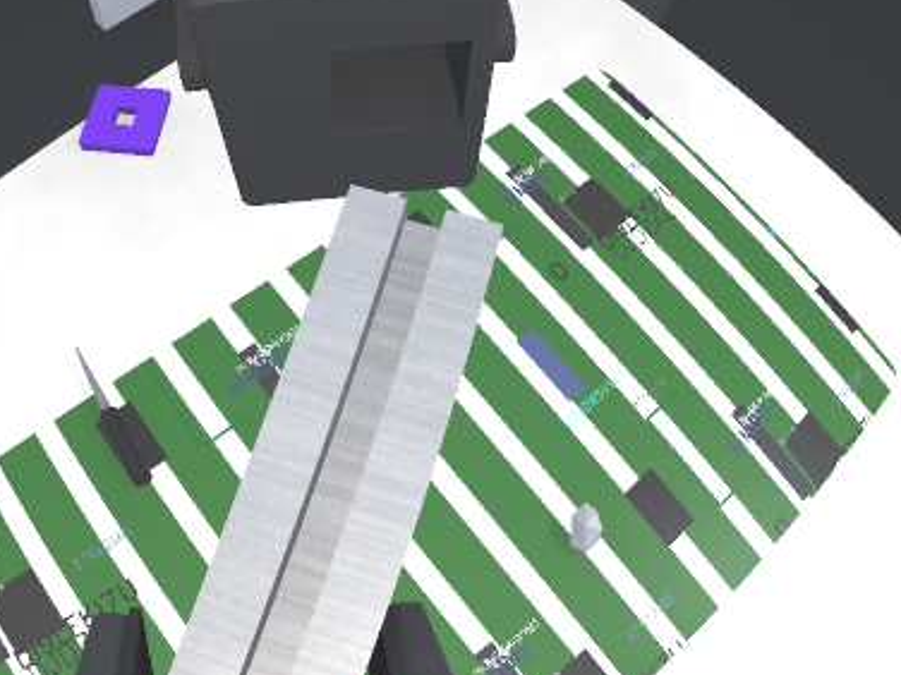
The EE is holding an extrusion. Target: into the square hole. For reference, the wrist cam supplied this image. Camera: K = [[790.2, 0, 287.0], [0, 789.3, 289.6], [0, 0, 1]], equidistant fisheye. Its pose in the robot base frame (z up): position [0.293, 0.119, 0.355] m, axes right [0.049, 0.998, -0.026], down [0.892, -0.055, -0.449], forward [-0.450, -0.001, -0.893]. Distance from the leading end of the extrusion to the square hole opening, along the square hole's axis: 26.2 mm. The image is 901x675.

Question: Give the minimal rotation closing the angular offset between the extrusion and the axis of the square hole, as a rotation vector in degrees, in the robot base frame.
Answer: [0, -4, 23]
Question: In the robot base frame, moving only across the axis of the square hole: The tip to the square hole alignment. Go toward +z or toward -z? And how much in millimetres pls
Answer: 0 mm
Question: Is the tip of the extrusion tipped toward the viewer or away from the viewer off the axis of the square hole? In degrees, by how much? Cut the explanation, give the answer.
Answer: 0°
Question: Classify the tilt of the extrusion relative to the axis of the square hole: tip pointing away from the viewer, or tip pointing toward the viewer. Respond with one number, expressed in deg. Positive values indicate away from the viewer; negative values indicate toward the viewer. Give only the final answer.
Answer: 0
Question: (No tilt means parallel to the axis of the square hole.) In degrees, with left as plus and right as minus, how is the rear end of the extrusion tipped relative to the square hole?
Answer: +23°
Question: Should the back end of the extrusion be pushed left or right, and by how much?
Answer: Right, 23°
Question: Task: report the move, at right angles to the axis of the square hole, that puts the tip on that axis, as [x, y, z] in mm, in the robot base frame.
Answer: [0.0, 0.0, 0.0]
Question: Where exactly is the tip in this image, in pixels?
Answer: [423, 239]
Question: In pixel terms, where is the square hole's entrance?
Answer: [400, 91]
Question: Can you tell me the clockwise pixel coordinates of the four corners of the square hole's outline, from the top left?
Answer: [327, 52], [472, 40], [461, 126], [336, 137]
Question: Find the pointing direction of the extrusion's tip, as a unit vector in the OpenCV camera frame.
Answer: [0.34, -0.88, 0.33]
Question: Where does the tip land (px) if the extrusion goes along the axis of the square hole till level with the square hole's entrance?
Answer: [400, 91]
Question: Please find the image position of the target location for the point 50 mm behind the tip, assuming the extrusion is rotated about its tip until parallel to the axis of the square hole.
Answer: [468, 616]
